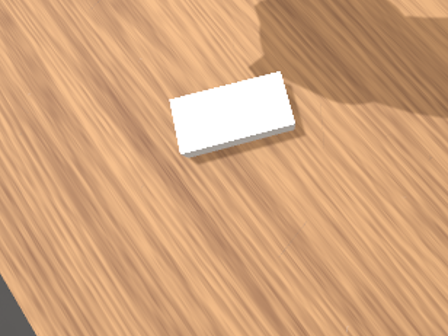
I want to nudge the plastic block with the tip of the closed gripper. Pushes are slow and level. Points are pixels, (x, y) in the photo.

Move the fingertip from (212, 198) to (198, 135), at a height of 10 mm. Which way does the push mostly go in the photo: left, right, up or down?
up

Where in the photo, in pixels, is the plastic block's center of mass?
(233, 115)

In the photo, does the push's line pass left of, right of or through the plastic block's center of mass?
Left of it

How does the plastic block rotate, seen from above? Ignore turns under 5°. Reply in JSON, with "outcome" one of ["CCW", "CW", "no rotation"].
{"outcome": "CW"}
